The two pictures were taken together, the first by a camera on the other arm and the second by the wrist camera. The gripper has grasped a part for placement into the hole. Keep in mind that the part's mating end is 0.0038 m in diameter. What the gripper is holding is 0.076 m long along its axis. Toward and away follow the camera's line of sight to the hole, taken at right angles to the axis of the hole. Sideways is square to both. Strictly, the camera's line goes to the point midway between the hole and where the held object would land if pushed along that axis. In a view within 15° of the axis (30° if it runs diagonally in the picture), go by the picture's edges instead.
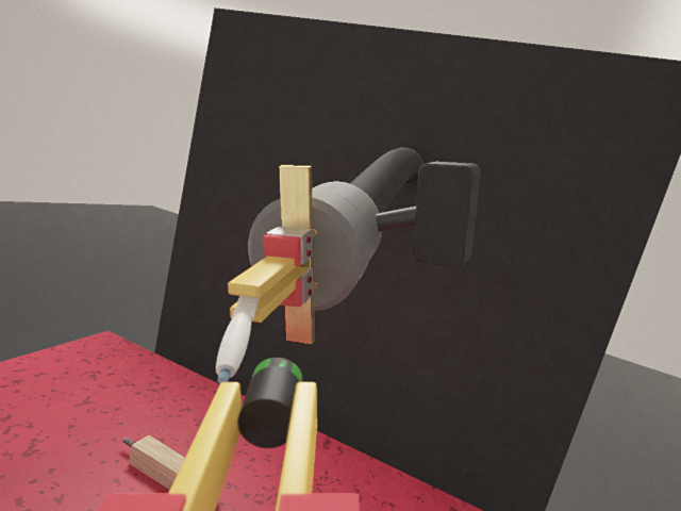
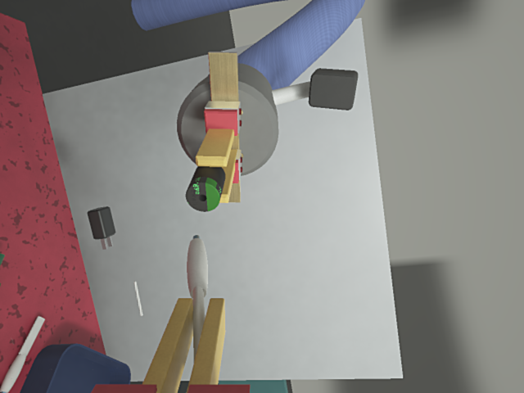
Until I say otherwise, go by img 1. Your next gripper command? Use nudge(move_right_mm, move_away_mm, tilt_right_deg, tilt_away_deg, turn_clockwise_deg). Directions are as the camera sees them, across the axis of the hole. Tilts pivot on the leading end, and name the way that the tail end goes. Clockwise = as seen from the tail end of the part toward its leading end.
nudge(18.5, -11.5, 5, 11, 0)
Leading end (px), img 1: [222, 380]
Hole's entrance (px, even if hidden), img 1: [277, 379]
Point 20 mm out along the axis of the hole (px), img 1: [285, 351]
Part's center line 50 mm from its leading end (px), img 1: [247, 303]
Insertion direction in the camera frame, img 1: [0.00, 0.27, -0.96]
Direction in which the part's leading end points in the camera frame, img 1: [0.01, 0.47, -0.88]
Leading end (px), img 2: [196, 237]
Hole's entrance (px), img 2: [202, 197]
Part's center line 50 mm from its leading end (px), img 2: [199, 317]
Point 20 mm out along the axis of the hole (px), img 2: [194, 221]
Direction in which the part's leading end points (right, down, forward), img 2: [-0.19, -0.52, 0.83]
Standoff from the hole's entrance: 5 mm
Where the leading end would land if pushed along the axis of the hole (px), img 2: [198, 231]
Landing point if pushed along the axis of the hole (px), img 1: [218, 389]
